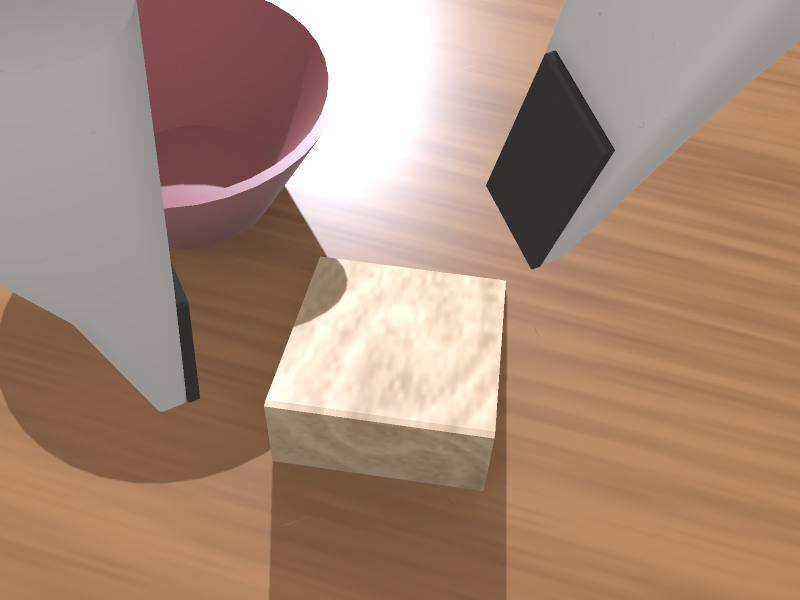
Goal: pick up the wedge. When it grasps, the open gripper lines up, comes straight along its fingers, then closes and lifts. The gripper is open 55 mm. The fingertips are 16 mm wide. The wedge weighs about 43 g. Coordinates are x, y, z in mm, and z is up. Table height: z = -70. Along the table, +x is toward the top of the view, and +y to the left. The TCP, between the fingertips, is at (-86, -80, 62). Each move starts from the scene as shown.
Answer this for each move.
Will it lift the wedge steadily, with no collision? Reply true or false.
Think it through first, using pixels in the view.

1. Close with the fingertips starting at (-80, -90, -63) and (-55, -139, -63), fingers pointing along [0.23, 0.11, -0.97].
Open fingertips: (394, 563) and (577, 479)
Their height above the table: 7 mm
Way in: clear.
Between the pads: nothing. They close 3 mm to the side of it.
Answer: false

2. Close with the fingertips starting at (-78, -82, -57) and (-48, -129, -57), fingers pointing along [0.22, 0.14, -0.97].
Open fingertips: (366, 547) and (539, 443)
Their height above the table: 13 mm
Way in: clear.
The fingers overlap it by 16 mm from their tips.
They meet a corner or a slope.
That's too steep for friction to hold.
Answer: false
